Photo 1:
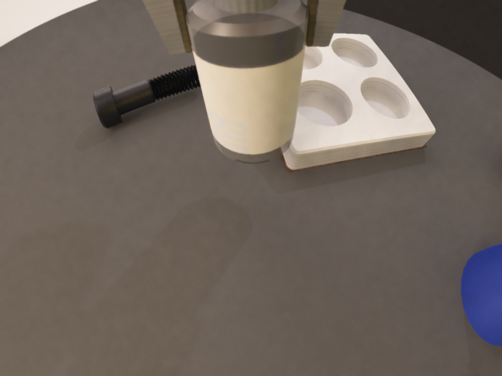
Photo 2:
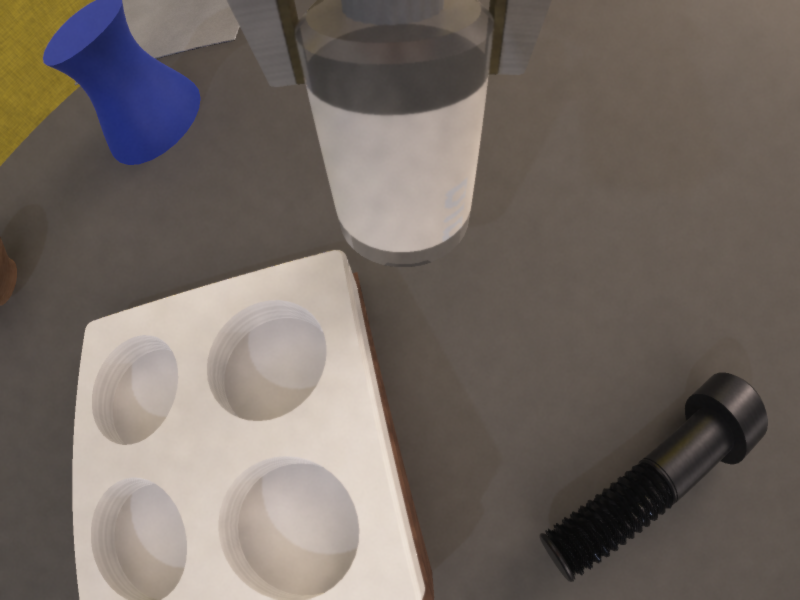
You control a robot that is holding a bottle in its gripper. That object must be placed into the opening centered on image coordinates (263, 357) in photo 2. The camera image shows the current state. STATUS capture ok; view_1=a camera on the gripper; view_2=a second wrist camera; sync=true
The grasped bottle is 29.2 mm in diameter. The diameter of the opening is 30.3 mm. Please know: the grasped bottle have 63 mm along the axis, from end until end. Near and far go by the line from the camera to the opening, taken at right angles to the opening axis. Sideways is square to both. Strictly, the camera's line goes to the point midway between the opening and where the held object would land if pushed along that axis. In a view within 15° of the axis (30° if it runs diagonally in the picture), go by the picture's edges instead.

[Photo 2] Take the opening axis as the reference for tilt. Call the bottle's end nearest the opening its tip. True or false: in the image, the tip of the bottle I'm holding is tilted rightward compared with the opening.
False
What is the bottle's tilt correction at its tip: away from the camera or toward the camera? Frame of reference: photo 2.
The tip needs 4.2° toward the camera.
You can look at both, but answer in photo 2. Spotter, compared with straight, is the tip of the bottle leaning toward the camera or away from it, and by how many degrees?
Away from the camera, 4.2°
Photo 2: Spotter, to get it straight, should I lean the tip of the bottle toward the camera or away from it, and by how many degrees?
Toward the camera, 4.2°
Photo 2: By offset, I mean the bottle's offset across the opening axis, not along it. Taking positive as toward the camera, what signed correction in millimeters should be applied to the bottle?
+11.7 mm
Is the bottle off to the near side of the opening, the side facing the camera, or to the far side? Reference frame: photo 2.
far
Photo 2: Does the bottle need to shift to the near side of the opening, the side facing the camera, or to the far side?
near
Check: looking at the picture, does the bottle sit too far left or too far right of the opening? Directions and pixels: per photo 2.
Too far right
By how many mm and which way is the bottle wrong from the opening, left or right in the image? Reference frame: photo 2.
42.5 mm right
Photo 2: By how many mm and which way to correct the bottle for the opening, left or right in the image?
42.5 mm left
